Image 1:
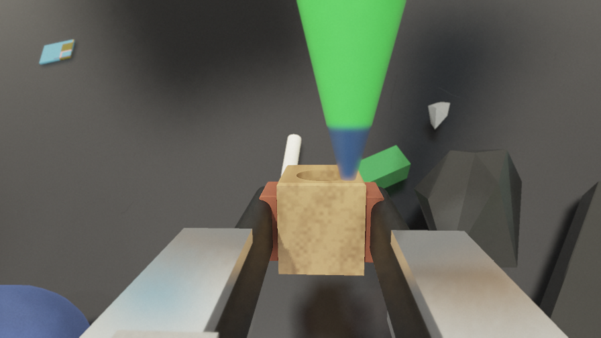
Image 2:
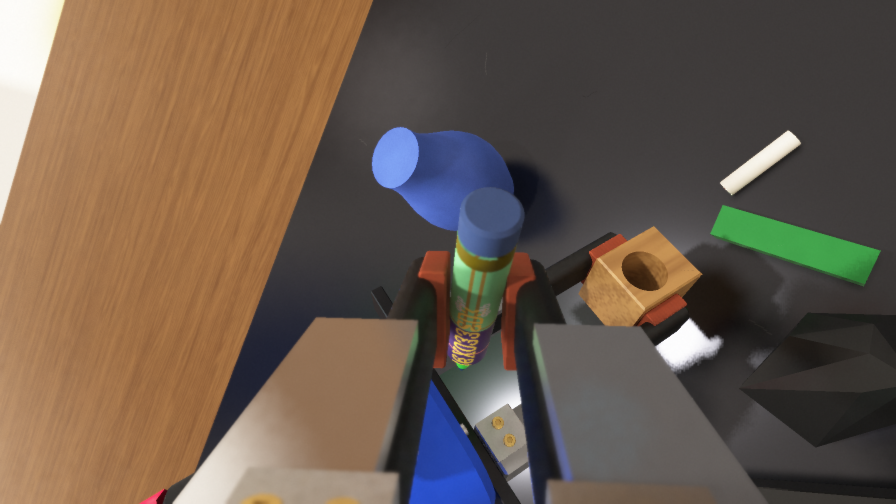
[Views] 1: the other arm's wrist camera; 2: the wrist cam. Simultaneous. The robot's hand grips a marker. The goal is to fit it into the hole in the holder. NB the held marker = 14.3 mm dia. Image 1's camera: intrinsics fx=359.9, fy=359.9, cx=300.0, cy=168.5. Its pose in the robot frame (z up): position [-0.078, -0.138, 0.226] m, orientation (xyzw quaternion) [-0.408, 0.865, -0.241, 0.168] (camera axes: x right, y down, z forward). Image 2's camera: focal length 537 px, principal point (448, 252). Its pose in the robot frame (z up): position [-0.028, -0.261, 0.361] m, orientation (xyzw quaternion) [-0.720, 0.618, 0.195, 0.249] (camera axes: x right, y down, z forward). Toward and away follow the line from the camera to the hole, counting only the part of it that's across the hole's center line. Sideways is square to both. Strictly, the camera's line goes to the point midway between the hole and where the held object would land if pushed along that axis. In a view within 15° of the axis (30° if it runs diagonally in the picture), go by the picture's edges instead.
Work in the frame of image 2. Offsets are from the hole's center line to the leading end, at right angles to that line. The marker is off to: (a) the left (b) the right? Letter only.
a
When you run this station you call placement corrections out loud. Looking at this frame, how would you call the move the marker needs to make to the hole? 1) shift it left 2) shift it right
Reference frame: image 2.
2
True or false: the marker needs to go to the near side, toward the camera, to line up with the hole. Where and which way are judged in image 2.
False
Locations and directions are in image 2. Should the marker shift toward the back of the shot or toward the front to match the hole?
Toward the back
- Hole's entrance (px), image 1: (323, 175)
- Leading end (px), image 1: (348, 178)
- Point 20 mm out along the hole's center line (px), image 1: (323, 125)
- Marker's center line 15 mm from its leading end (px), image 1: (350, 22)
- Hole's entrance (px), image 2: (644, 270)
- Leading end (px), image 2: (461, 368)
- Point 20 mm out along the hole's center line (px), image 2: (661, 247)
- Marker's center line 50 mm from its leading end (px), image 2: (473, 305)
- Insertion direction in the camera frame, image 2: [-0.05, 0.55, 0.84]
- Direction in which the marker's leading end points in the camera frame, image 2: [-0.05, 0.55, 0.84]
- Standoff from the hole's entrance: 22.3 mm
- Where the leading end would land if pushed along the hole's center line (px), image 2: (457, 388)
